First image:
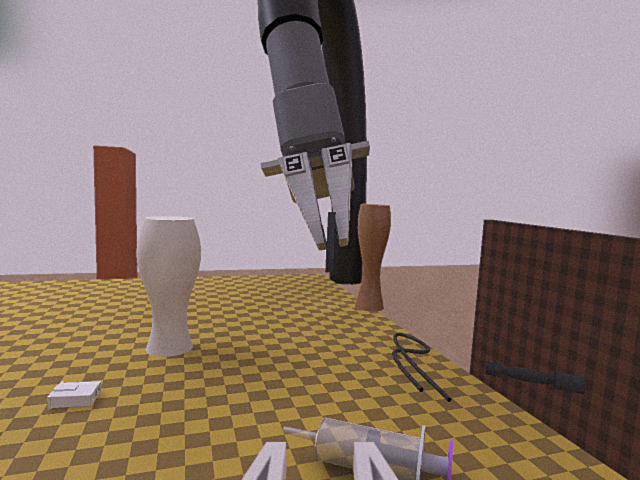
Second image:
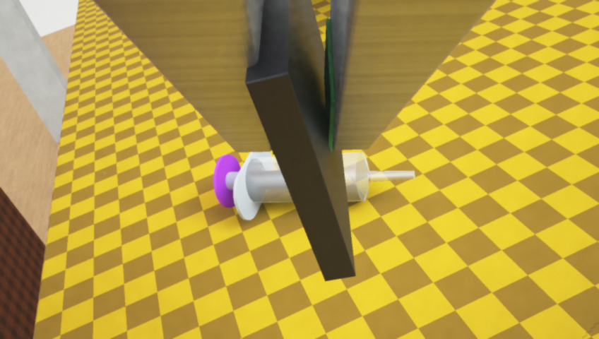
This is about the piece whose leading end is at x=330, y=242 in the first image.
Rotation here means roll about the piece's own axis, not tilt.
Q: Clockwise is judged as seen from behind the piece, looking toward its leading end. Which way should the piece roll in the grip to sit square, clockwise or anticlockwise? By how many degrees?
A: Clockwise, 14 degrees
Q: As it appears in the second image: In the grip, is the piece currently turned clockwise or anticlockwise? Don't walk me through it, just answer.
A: Anticlockwise
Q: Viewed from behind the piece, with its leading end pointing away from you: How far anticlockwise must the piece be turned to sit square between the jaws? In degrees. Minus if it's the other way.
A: -14
